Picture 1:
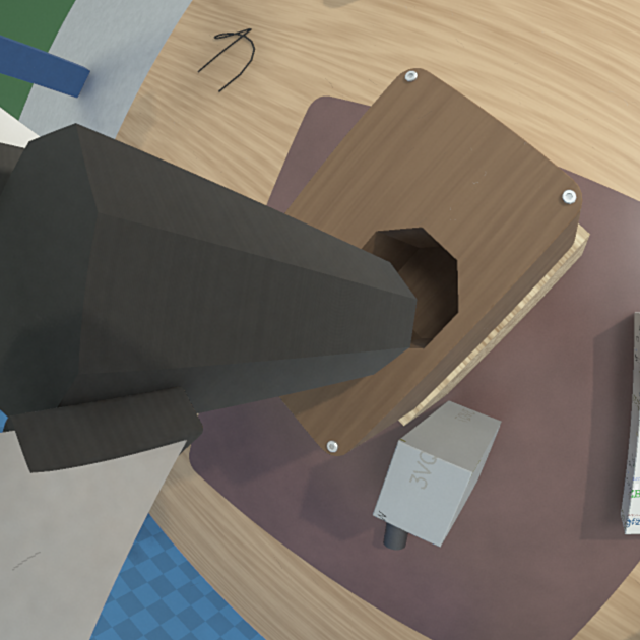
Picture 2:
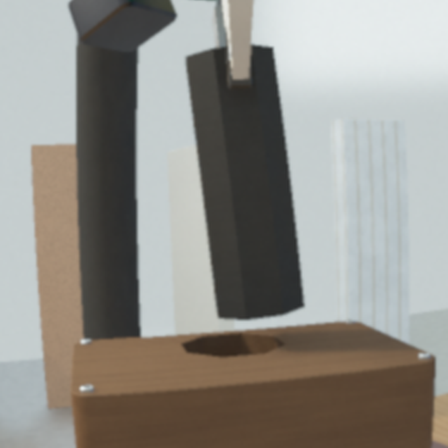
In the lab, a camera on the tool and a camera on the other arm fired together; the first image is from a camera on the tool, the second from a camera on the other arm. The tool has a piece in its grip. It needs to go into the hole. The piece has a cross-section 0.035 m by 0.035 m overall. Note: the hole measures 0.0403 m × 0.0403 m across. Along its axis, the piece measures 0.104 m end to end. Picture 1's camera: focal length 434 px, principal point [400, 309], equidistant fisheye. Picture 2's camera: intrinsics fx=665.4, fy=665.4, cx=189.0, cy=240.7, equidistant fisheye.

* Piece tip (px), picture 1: [360, 315]
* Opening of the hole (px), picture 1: [399, 288]
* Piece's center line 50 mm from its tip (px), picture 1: [268, 305]
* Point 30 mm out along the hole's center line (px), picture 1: [359, 284]
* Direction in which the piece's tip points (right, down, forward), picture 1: [0.30, 0.05, 0.95]
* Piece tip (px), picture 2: [259, 309]
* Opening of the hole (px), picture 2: [232, 344]
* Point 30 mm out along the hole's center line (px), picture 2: [230, 271]
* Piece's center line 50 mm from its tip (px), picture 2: [245, 187]
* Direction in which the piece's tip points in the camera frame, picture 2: [0.12, 0.99, 0.09]
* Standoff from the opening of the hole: 13.4 mm
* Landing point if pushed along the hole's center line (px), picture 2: [260, 341]
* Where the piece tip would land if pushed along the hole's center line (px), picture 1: [377, 314]

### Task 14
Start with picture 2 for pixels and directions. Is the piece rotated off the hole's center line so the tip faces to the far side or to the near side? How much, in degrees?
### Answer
Far side, 1°

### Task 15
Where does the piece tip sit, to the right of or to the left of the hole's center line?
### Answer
Right

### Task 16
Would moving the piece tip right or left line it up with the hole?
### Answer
Left

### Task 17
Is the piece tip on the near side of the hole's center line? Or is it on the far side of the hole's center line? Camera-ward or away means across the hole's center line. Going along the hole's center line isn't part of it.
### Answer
Far side

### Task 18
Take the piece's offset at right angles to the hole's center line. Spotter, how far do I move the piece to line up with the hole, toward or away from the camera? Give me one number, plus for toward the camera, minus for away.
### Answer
+3.2 mm
